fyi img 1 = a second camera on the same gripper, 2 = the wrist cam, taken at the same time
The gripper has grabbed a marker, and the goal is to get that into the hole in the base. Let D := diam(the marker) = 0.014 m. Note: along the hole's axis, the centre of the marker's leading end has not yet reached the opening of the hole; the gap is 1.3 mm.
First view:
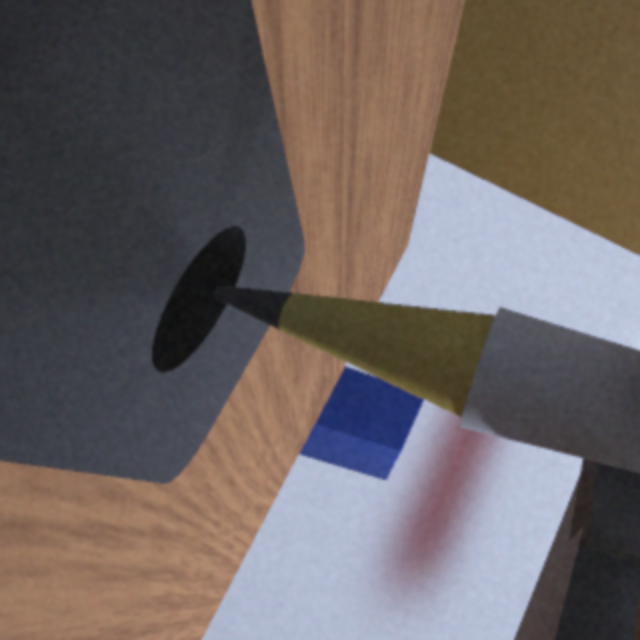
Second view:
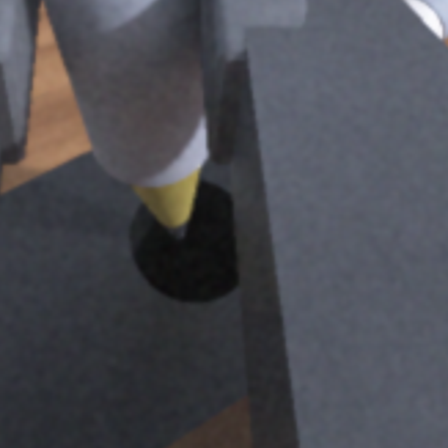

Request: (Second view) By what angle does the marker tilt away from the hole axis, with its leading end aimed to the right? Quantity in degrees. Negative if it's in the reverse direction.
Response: 8
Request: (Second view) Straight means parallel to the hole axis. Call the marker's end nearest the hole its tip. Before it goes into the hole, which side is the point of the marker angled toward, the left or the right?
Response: It's angled toward the right.
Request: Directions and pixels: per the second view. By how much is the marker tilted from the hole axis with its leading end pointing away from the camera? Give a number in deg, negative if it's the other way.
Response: 1
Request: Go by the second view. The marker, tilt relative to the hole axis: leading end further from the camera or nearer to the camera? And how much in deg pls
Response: 1° further
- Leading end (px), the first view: x=218, y=292
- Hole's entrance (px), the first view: x=202, y=298
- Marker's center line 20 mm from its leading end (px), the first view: x=423, y=350
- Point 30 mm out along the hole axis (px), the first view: x=489, y=402
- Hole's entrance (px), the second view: x=192, y=237
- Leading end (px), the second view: x=178, y=233
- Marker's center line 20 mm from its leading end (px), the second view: x=159, y=154
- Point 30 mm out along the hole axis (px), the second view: x=205, y=109
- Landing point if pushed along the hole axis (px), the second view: x=178, y=238
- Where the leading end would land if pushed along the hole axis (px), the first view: x=203, y=286
